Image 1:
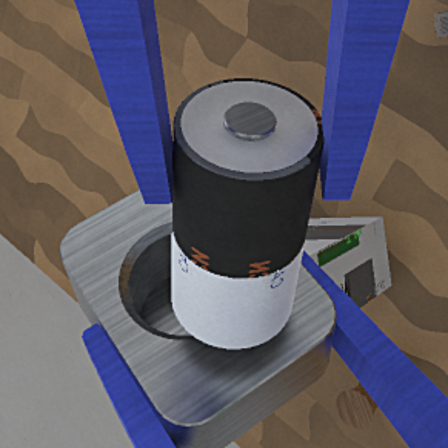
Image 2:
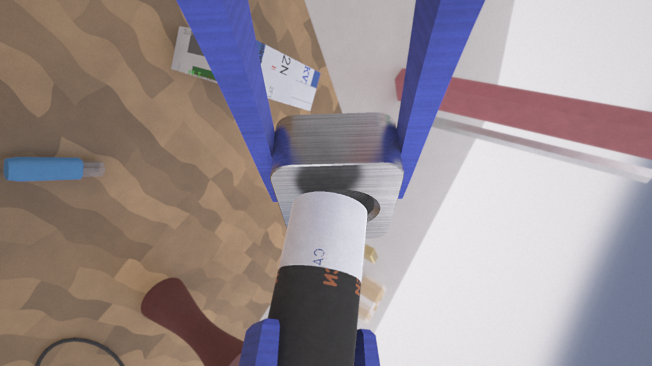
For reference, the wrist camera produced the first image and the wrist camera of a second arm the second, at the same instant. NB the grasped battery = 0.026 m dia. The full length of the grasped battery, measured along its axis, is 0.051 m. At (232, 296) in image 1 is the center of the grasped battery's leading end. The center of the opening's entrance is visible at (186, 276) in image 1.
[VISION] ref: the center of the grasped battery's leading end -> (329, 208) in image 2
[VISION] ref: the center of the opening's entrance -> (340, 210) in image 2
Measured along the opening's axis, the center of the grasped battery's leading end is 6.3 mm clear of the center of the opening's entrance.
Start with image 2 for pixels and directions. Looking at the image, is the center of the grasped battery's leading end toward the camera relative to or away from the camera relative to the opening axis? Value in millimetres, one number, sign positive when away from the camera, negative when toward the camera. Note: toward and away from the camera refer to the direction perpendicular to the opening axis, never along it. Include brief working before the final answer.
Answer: Image 2: tip at (329, 208), opening at (340, 210)
Image 1: tip at (232, 296), opening at (186, 276)
Let g be the gap along the axis, d the offset away from image 2's camera, and s the offset to the right in image 2
s ≈ -4.0 mm
In image 2 it looks -0.8 mm out along the axis: 0.88 g + 0.48 d + 0.01 s = -0.8
In image 1 it looks -5.8 mm out along the axis: 0.49 g + 0.79 d - 0.36 s = -5.8
Solving: g = 6.2 mm, d = -13.0 mm
Answer: -13.0
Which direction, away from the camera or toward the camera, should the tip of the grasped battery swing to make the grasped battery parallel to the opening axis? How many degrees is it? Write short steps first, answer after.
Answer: If it were straight, the grasped battery would be seen about 61° from end-on
It's seen about 65° from end-on
Its back end leans 65 - 61 = 4° away from the camera, so its tip points toward the camera
Answer: Away, 4 degrees
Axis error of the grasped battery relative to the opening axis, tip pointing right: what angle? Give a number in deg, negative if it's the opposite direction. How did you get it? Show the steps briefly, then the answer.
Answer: Tip at (329, 208)
30 mm back along its center line: (316, 298)
If it were straight, that would be at (330, 297)
The difference has a component of 15.1 px left
At about 3.35 px/mm, that's 15.1 / 3.35 = 4.5 mm
Its back end leans asin(4.5 / 30) = 9° that way, so its tip points right
Answer: 9
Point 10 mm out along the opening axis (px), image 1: (182, 254)
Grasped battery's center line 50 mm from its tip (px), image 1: (249, 123)
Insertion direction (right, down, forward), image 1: [0.02, 0.63, 0.78]
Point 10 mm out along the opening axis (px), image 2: (341, 234)
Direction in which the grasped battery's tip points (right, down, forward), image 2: [0.14, -0.86, 0.49]
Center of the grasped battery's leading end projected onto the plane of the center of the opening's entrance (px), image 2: (329, 193)
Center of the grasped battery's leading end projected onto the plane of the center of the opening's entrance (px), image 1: (232, 310)
